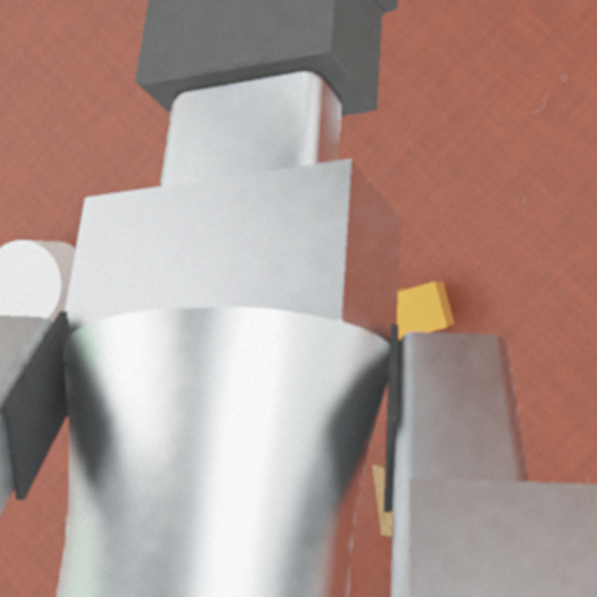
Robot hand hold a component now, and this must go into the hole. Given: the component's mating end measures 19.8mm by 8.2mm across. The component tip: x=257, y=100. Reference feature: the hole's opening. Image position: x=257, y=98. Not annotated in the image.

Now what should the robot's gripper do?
Shift the component 4.4 mm farther from the camera. Then push it straight in.
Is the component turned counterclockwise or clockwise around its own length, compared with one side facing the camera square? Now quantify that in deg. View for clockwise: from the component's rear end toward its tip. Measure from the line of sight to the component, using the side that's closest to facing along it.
30° counterclockwise
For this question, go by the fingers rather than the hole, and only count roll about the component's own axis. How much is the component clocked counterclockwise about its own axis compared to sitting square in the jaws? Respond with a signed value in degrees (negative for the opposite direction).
22
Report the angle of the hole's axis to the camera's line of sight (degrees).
59
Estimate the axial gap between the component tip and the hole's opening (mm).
2.9
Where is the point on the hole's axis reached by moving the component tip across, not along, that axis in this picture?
x=255, y=118
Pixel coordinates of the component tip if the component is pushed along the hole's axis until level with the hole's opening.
x=259, y=79
